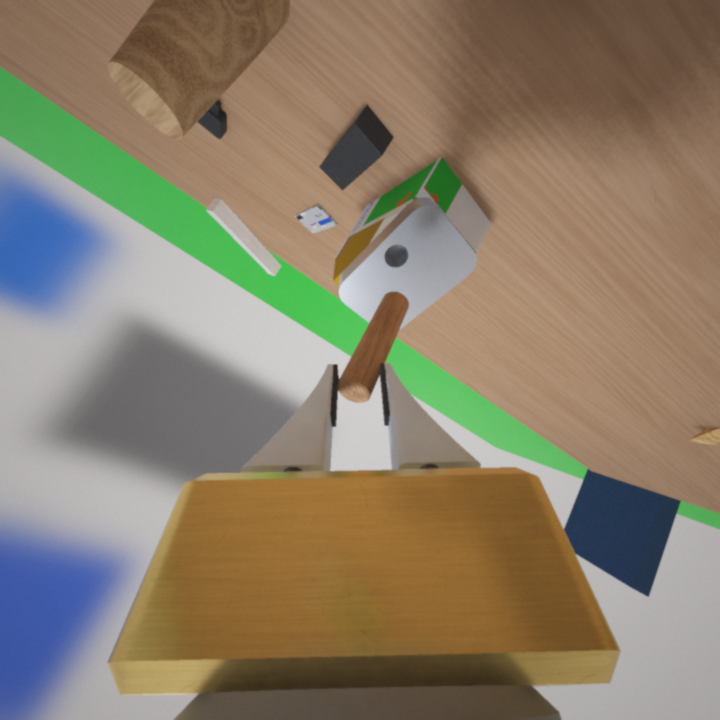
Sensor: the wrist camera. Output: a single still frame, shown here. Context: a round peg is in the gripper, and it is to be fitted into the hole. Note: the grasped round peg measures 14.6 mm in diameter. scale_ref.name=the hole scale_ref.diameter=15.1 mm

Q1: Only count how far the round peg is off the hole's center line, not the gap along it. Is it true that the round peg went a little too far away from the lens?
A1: Yes
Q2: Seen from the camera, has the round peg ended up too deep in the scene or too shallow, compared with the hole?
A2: Too deep
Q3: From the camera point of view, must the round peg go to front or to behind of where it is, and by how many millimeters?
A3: To front, 3.8 mm
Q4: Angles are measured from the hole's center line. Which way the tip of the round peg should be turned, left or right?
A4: It should be turned to the left.
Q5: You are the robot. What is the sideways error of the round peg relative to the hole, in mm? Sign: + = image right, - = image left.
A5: -5.8 mm
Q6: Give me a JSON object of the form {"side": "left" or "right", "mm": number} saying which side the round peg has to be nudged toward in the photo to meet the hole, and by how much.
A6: {"side": "right", "mm": 5.8}
